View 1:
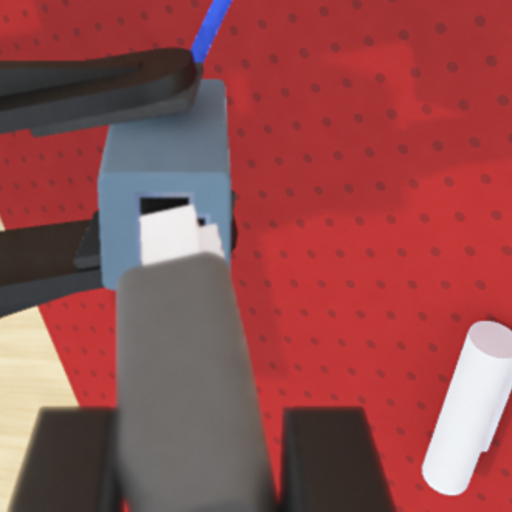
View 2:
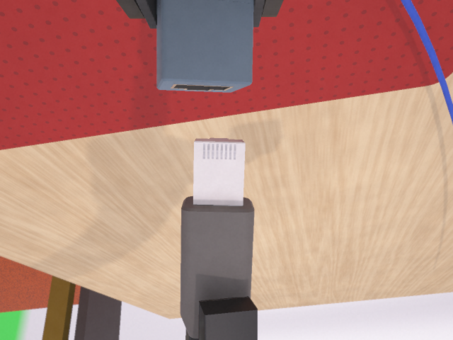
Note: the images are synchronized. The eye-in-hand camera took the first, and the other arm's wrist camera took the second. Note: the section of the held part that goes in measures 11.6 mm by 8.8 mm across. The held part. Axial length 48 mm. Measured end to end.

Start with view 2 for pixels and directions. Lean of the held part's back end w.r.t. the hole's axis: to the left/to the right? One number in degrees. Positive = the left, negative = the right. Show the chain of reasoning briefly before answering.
Tip at (219, 140)
30 mm back along its center line: (216, 260)
If it were straight, that would be at (218, 264)
The difference has a component of 1.5 px to the left
At about 4.08 px/mm, that's 1.5 / 4.08 = 0.4 mm
Its back end leans asin(0.4 / 30) = 1° that way, so its tip points to the right
So: 1

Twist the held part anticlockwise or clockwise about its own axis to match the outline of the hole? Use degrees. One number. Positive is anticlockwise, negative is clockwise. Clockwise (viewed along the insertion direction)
-12

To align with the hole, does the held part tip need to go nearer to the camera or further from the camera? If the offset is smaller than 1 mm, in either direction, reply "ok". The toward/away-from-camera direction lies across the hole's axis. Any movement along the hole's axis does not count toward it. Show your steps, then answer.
View 2: tip at (219, 140), hole at (201, 87)
View 1: tip at (177, 249), hole at (165, 234)
Let g be the gap along the axis, d the offset away from view 2's camera, and s the offset to the right in view 2
s ≈ 4.3 mm
In view 2 it looks 12.0 mm out along the axis: 0.99 g + 0.11 d = 12.0
In view 1 it looks 1.6 mm across the axis (right is positive): 0.96 d - 0.27 s = 1.6
Solving: g = 11.8 mm, d = 2.9 mm
So: nearer

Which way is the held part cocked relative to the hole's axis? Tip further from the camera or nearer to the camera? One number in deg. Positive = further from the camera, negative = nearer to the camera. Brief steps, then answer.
If it were straight, the held part would be seen about 91° from end-on
It's seen about 96° from end-on
Its back end leans 96 - 91 = 5° further from the camera, so its tip points nearer to the camera
So: -5

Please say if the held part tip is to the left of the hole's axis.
no
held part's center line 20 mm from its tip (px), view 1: (187, 348)
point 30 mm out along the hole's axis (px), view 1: (155, 375)
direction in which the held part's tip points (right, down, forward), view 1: [-0.08, -0.38, 0.92]
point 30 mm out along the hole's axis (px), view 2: (200, 219)
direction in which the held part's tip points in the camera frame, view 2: [0.03, -0.98, -0.17]
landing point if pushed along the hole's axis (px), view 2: (220, 89)
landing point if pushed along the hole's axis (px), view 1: (179, 203)

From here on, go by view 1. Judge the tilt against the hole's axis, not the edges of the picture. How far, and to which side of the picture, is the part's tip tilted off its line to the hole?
4° to the left

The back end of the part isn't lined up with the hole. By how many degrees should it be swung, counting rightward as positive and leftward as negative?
-4°

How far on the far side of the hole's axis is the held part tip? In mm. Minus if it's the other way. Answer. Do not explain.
-4.9

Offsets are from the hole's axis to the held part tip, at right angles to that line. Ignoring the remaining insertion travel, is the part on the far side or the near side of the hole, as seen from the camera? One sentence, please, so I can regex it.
It is on the near side.
